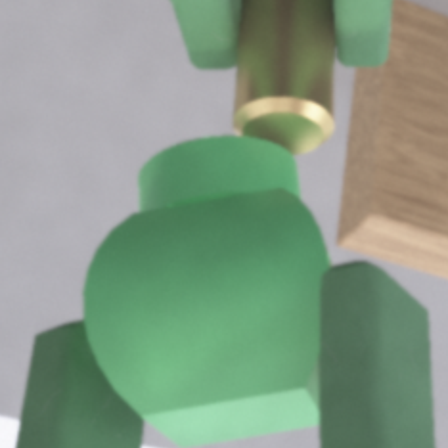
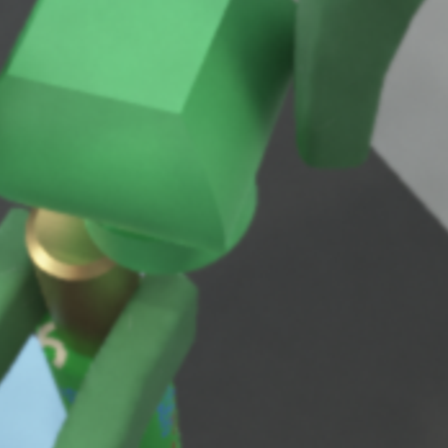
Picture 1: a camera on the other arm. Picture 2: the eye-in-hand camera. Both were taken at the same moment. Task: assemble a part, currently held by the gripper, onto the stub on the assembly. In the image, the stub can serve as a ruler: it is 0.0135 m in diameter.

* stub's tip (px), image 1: [282, 134]
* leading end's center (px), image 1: [218, 173]
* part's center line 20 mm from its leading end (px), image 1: [230, 312]
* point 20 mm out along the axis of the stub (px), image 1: [277, 274]
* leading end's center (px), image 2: [169, 199]
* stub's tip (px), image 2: [78, 225]
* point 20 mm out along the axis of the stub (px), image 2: [59, 148]
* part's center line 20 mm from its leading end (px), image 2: [145, 103]
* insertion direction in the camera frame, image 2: [-0.01, 0.39, 0.92]
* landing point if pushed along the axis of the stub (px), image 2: [170, 205]
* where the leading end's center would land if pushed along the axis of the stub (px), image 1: [219, 163]
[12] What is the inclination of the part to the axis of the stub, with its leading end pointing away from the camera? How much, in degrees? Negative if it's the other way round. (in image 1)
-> -2
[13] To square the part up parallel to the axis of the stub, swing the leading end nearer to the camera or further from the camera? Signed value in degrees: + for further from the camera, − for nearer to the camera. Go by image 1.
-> 2
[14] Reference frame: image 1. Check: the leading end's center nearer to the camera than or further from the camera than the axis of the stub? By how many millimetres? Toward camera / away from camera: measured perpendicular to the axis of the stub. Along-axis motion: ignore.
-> further, 8.3 mm
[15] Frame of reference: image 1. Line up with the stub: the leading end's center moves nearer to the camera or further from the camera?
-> nearer
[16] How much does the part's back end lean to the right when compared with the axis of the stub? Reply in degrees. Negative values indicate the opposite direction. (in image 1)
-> 8
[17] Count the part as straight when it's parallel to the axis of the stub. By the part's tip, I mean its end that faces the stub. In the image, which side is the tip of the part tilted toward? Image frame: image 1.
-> Left
